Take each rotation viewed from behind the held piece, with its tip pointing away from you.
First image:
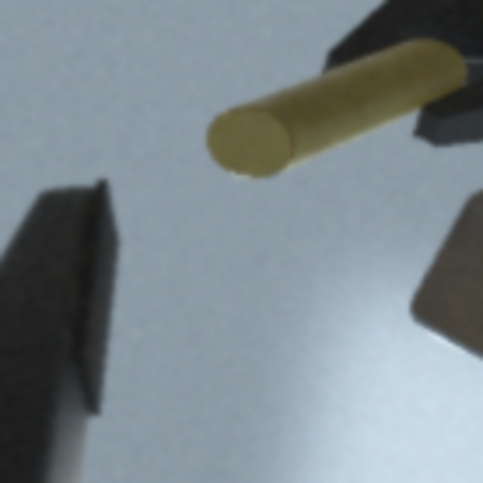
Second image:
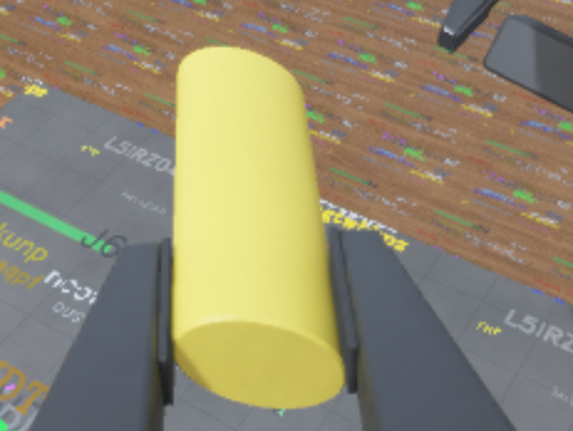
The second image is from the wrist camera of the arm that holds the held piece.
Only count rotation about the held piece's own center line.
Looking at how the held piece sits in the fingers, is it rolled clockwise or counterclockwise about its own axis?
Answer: clockwise
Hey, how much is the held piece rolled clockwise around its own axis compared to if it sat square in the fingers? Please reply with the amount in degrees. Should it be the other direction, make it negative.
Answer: 29.9
